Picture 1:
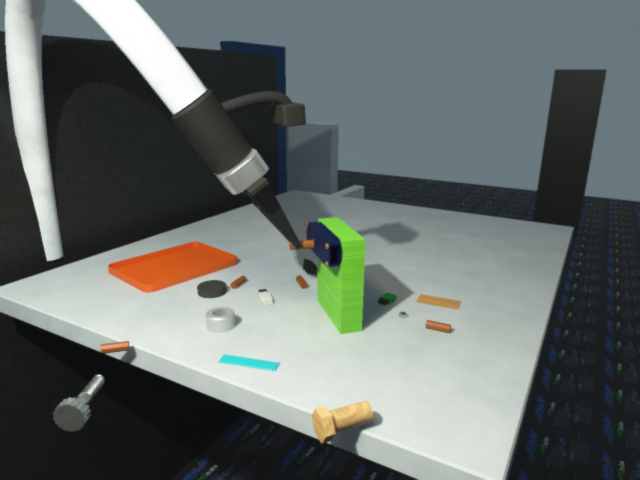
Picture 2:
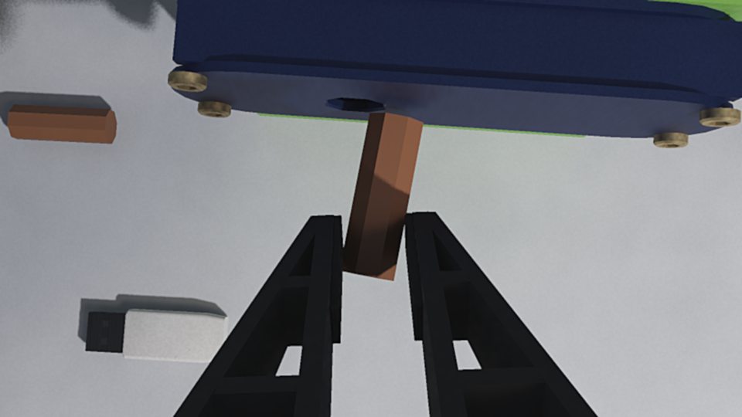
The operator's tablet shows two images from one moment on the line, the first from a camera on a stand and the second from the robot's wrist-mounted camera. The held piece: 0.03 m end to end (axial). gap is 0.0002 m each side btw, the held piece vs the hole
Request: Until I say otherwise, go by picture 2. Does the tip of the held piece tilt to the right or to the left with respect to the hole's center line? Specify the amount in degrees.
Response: Right, 7°
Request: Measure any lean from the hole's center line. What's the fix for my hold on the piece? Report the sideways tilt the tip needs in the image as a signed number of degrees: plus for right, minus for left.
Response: -7°
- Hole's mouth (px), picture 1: [313, 241]
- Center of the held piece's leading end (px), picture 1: [313, 244]
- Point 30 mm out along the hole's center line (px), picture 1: [290, 243]
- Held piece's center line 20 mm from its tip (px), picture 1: [297, 245]
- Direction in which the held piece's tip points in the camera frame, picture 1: [0.99, -0.06, 0.16]
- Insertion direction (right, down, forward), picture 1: [0.96, -0.08, 0.27]
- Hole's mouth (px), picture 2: [355, 105]
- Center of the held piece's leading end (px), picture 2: [396, 119]
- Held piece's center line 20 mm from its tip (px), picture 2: [376, 222]
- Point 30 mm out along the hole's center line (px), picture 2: [343, 263]
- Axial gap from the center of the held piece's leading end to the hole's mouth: 2 mm
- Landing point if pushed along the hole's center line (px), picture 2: [397, 109]
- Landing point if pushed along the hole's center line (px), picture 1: [314, 243]
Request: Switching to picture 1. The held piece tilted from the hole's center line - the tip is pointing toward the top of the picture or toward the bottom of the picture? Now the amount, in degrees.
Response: Down, 1°
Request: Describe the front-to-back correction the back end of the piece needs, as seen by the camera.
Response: Leaning toward the camera
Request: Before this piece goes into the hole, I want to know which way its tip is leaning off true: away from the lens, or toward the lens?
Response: Toward the lens
